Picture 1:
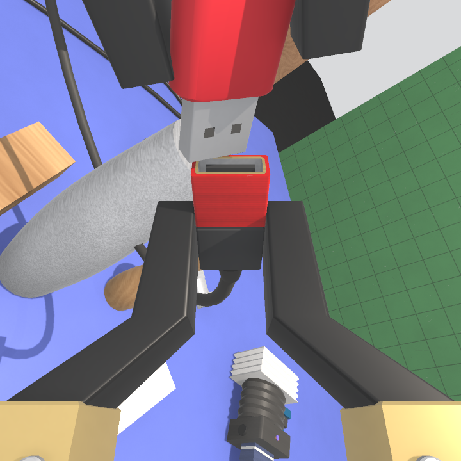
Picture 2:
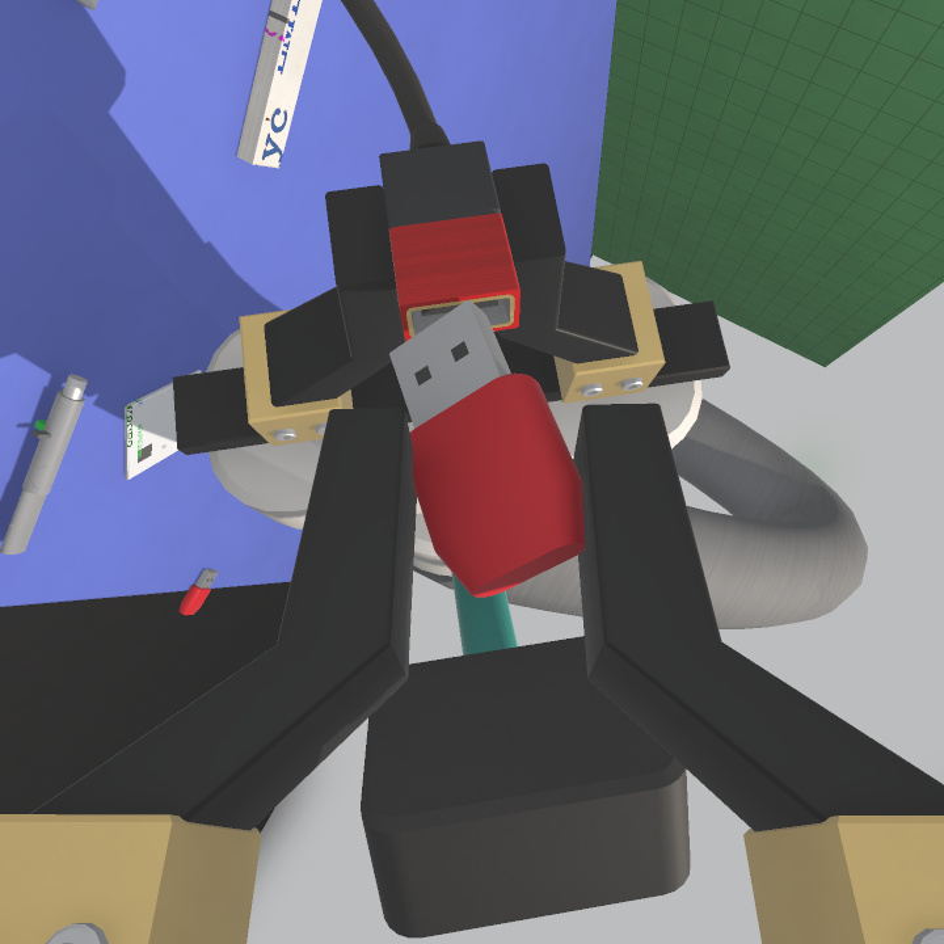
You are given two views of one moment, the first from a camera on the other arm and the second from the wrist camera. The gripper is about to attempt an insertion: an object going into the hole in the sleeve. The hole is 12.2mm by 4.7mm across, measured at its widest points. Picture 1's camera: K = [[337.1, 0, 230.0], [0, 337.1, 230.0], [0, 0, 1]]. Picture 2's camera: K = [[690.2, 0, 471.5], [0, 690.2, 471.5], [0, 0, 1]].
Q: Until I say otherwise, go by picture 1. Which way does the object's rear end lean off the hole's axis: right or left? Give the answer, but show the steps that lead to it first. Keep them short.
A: Leading end at (212, 151)
20 mm back along its center line: (230, 34)
If it were straight, that would be at (207, 30)
The difference has a component of 23.1 px right
At about 6.94 px/mm, that's 23.1 / 6.94 = 3.3 mm
Its rear end leans asin(3.3 / 20) = 9° that way, so its leading end points left
Final answer: right
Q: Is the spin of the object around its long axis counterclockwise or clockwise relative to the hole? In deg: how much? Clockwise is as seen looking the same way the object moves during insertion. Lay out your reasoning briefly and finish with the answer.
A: Across its leading end, its midline runs from (183, 156) to (240, 146)
Matched to the hole, that would run from (180, 146) to (244, 155)
So it's rolled about 30° counterclockwise
Final answer: counterclockwise, 30°
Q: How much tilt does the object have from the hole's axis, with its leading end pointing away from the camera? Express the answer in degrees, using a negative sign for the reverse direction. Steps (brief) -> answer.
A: If it were straight, the object would be seen about 58° from end-on
It's seen about 56° from end-on
Its rear end leans 58 - 56 = 2° toward the camera, so its leading end points away from the camera
Final answer: 2
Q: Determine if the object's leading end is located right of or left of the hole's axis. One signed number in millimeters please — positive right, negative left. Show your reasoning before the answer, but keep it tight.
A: Leading end at (212, 151), hole at (230, 165)
Gap along the axis ≈ 2.6 mm
Pushed straight in, it lands at (213, 162)
Its miss has a component of 17.1 px left
Scale that way ≈ 5.23 px/mm
Offset = 17.1 / 5.23 = 3.3 mm
Final answer: -3.3
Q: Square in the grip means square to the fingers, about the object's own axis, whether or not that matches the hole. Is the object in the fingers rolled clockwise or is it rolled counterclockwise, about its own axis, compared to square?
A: counterclockwise
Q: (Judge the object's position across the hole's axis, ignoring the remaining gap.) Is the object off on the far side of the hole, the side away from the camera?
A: Yes
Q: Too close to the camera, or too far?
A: Too far.
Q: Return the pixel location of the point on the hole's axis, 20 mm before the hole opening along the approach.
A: (230, 51)
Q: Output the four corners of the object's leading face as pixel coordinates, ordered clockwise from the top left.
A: (178, 149), (234, 139), (245, 152), (188, 163)
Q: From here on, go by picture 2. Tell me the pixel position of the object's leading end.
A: (437, 333)
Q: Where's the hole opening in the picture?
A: (461, 317)
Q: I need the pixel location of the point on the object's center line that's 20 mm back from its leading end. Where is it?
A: (491, 475)
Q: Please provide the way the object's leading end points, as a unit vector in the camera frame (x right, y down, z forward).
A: [-0.32, -0.86, 0.41]
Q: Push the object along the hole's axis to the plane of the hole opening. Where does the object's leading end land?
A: (434, 316)
